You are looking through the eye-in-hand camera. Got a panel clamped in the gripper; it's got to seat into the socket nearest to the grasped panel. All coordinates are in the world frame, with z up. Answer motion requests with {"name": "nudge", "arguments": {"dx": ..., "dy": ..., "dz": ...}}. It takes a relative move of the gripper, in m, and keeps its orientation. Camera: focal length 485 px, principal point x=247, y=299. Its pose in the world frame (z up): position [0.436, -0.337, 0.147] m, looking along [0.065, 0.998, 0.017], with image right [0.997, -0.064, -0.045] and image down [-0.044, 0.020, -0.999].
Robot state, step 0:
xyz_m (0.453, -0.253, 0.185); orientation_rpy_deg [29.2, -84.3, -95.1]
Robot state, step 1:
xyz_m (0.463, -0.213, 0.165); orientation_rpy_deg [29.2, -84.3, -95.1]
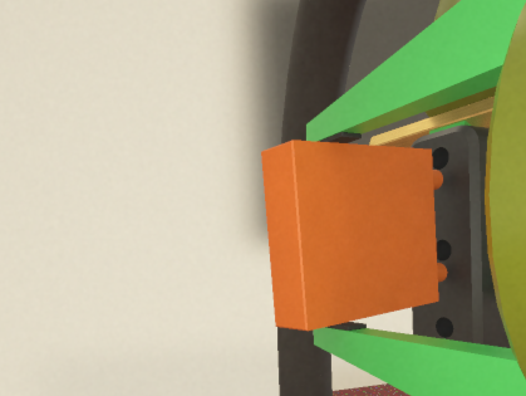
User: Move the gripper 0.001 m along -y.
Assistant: {"name": "nudge", "arguments": {"dx": 0.000, "dy": -0.001, "dz": 0.000}}
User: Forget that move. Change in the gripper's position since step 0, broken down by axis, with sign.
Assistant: (0.010, 0.040, -0.020)
